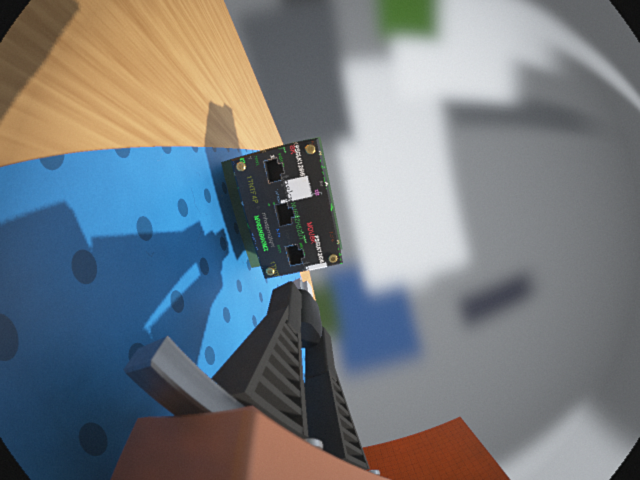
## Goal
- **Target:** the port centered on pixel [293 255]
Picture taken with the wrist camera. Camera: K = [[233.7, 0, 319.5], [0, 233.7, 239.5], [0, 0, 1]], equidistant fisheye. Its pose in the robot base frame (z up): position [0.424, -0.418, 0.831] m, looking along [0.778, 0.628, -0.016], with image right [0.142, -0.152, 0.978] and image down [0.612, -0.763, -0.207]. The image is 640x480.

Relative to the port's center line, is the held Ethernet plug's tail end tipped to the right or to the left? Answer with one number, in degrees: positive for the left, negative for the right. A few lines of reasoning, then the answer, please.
Tip at [300, 288]
30 mm back along its center line: [302, 324]
If it were straight, that would be at [298, 323]
The difference has a component of 4.3 px to the right
At about 2.38 px/mm, that's 4.3 / 2.38 = 1.8 mm
Its tail end leans asin(1.8 / 30) = 3° that way, so its tip points to the left
Final answer: -3
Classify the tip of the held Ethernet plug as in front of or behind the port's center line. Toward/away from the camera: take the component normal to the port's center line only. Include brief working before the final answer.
Tip at [300, 288], port at [293, 255]
Gap along the axis ≈ 17.0 mm
Pushed straight in, it lands at [300, 273]
Its miss has a component of 17.7 px away from the viewer
Scale that way ≈ 1.55 px/mm
Offset = 17.7 / 1.55 = 11.4 mm
Final answer: behind
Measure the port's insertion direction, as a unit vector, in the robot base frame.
[0.53, 0.84, 0.00]
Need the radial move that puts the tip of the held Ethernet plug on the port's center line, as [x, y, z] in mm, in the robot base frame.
[-10.5, 6.6, -1.2]
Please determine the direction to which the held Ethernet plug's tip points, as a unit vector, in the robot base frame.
[0.51, 0.86, -0.05]
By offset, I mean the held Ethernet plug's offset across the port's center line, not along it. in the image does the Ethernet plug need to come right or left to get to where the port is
left
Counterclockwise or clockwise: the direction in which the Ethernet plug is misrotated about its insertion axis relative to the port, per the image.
counterclockwise
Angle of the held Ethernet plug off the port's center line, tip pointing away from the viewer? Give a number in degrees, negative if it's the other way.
-1
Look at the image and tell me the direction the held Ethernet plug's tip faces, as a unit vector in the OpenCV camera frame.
[-0.11, -0.34, 0.93]
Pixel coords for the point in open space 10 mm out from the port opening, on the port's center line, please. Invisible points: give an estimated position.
[292, 262]
